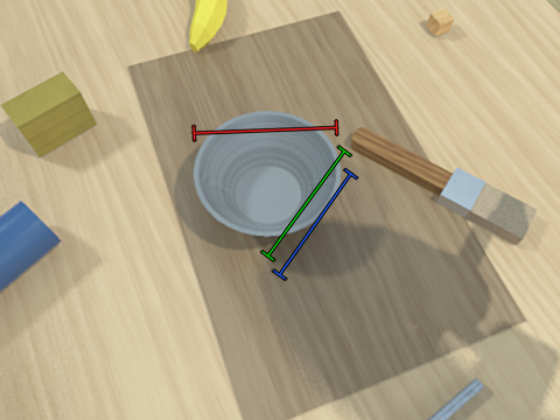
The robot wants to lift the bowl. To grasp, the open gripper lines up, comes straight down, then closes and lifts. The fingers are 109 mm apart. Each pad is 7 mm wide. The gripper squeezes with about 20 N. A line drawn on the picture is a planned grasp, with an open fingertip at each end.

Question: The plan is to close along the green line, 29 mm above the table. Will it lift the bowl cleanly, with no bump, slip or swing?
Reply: No
